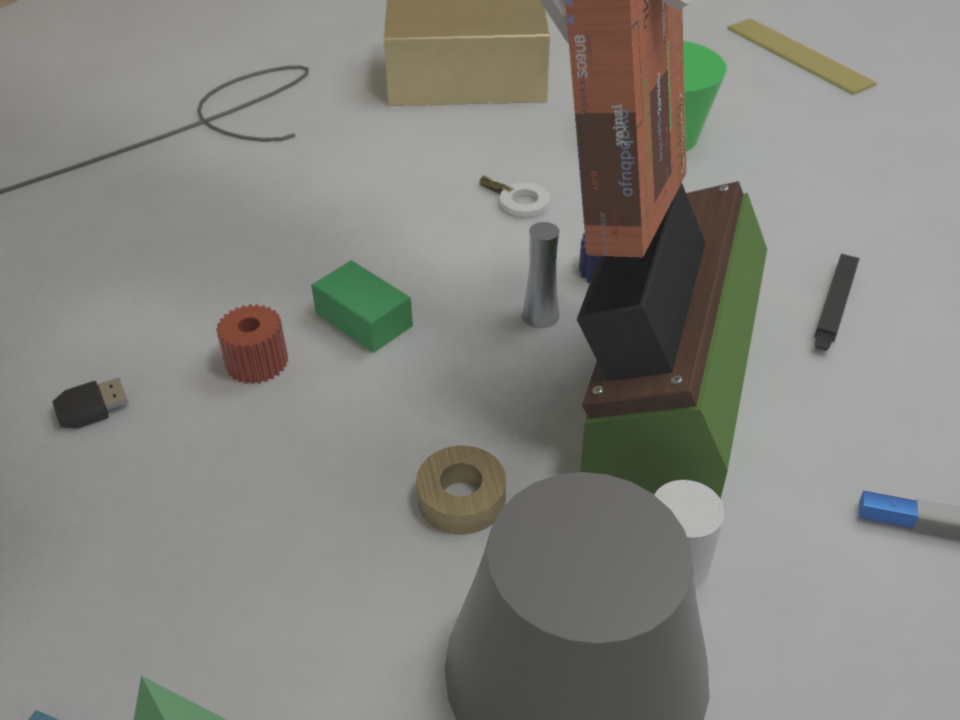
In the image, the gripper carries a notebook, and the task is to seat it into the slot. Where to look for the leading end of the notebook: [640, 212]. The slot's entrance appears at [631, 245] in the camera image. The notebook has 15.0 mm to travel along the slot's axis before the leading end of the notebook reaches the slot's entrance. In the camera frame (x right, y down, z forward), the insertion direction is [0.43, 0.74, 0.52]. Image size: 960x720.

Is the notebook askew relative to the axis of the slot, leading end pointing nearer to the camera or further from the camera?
nearer
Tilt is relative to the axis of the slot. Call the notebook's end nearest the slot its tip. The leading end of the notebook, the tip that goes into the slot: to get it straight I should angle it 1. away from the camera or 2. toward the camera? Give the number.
1
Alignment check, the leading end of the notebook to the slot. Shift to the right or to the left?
left
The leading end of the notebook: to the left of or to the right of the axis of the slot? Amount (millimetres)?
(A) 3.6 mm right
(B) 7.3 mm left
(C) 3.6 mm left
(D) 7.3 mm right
D
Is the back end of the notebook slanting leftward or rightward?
It slants rightward.
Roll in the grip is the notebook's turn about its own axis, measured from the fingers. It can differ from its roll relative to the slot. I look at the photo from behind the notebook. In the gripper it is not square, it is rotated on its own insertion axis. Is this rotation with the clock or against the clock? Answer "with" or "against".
against
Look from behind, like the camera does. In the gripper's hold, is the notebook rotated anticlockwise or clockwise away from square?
It's rotated anticlockwise by 6 degrees.
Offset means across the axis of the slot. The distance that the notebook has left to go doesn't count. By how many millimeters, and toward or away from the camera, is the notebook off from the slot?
7.4 mm toward the camera.
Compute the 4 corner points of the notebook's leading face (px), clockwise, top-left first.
[639, 174], [684, 175], [641, 257], [589, 255]
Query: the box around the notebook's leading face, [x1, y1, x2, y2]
[589, 174, 684, 257]
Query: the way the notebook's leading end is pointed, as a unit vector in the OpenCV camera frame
[0.13, 0.85, 0.51]
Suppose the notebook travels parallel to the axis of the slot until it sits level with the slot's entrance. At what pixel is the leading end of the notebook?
[654, 246]
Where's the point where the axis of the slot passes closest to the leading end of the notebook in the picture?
[616, 212]
